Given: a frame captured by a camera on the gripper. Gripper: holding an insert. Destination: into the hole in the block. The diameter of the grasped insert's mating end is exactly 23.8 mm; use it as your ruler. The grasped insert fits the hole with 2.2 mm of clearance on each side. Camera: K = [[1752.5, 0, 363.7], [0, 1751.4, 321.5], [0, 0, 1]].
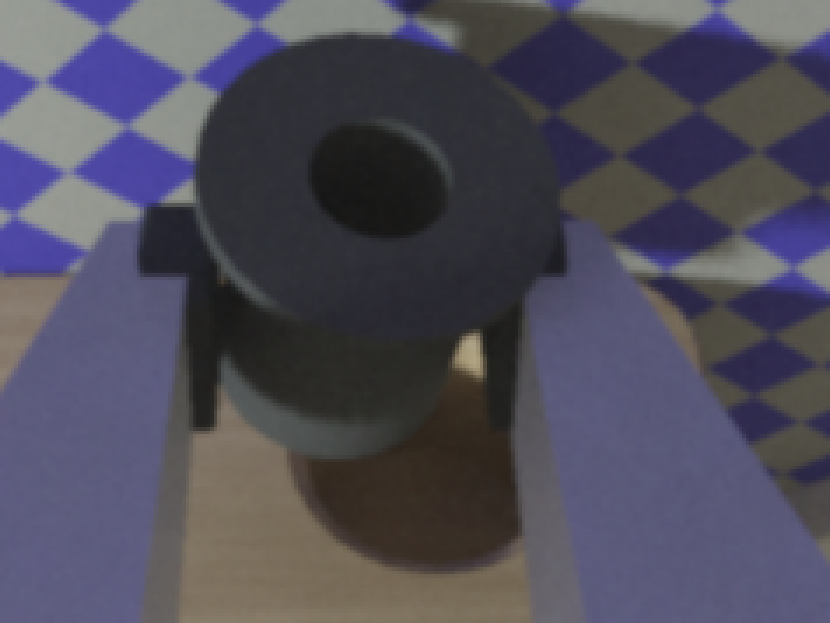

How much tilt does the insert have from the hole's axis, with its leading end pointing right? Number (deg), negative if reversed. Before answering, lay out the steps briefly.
Leading end at (330, 353)
30 mm back along its center line: (378, 185)
If it were straight, that would be at (331, 170)
The difference has a component of 47.5 px right
At about 11.49 px/mm, that's 47.5 / 11.49 = 4.1 mm
Its rear end leans asin(4.1 / 30) = 8° that way, so its leading end points left
Answer: -8
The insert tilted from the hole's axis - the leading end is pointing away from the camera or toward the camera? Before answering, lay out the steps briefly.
Leading end at (330, 353)
30 mm back along its center line: (378, 185)
If it were straight, that would be at (331, 170)
The difference has a component of 9.7 px toward the camera
At about 9.13 px/mm, that's 9.7 / 9.13 = 1.1 mm
Its rear end leans asin(1.1 / 30) = 2° that way, so its leading end points away from the camera
Answer: away
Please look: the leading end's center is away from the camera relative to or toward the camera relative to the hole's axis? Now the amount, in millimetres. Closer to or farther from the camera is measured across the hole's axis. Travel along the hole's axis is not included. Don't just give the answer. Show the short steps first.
Leading end at (330, 353), hole at (433, 438)
Gap along the axis ≈ 15.5 mm
Pushed straight in, it lands at (330, 428)
Its miss has a component of 4.6 px away from the camera
Scale that way ≈ 8.02 px/mm
Offset = 4.6 / 8.02 = 0.6 mm
Answer: away, 0.6 mm
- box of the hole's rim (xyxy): [305, 331, 562, 555]
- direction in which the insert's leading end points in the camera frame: [-0.15, 0.50, 0.85]
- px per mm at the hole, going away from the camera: 8.0
